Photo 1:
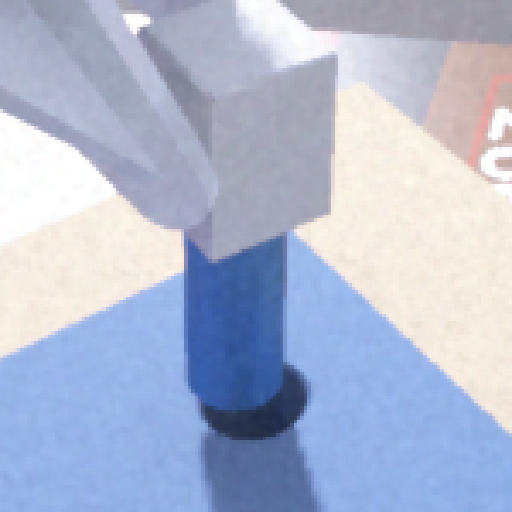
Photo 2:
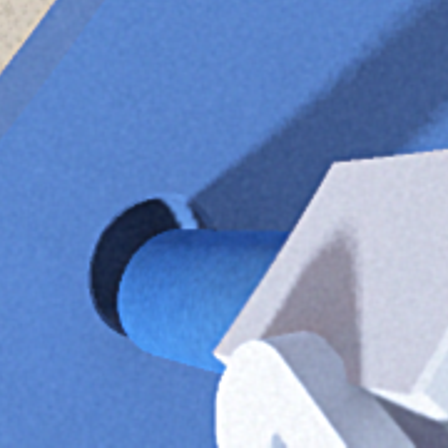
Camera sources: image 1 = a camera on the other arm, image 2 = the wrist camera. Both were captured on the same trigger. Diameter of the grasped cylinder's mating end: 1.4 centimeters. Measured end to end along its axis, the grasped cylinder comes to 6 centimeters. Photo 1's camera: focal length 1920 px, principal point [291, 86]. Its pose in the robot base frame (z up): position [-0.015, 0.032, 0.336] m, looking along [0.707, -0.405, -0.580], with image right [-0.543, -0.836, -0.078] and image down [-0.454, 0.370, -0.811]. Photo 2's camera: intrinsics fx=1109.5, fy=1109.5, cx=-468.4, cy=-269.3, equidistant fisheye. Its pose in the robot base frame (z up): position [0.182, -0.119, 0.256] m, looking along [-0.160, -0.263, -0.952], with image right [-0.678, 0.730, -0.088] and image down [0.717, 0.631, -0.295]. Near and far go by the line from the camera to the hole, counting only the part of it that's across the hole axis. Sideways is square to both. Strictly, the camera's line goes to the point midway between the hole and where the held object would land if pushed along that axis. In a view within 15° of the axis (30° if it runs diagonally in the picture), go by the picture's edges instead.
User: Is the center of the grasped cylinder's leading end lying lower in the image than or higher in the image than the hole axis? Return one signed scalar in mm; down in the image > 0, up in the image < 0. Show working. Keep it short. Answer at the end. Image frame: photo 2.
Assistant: Leading end at [169, 291], hole at [155, 266]
Gap along the axis ≈ 3.0 mm
Pushed straight in, it lands at [157, 287]
Its miss has a component of 19.1 px down in the image
Scale that way ≈ 9.14 px/mm
Offset = 19.1 / 9.14 = 2.1 mm
Answer: 2.1
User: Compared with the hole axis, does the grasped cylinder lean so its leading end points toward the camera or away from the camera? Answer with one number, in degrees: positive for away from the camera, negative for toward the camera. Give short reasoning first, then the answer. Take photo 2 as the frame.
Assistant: If it were straight, the grasped cylinder would be seen about 30° from end-on
It's seen about 27° from end-on
Its back end leans 30 - 27 = 3° toward the camera, so its leading end points away from the camera
Answer: 3
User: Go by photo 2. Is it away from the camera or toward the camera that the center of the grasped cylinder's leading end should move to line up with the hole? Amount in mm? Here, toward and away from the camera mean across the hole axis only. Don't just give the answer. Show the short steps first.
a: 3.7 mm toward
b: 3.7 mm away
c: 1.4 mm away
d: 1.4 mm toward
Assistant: Photo 2: leading end at [169, 291], hole at [155, 266]
Photo 1: leading end at [234, 382], hole at [253, 398]
Let g be the gap along the axis, d the offset away from photo 2's camera, and s the offset downward in photo 2
s ≈ 2.1 mm
In photo 2 it looks 2.6 mm out along the axis: 0.48 g + 0.88 d - 0.01 s = 2.6
In photo 1 it looks 2.5 mm out along the axis: 0.71 g - 0.49 d + 0.5 s = 2.5
Solving: g = 3.0 mm, d = 1.4 mm
Answer: d
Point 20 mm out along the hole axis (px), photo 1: [240, 294]
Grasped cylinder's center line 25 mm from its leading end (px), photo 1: [235, 250]
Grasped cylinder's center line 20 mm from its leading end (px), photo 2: [261, 305]
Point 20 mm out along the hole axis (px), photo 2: [245, 295]
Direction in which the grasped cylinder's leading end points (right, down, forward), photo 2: [0.10, 0.39, 0.92]
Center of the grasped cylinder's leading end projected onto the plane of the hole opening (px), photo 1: [236, 397]
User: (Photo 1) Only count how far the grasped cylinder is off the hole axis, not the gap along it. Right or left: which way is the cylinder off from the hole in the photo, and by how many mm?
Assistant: Left, 2.4 mm
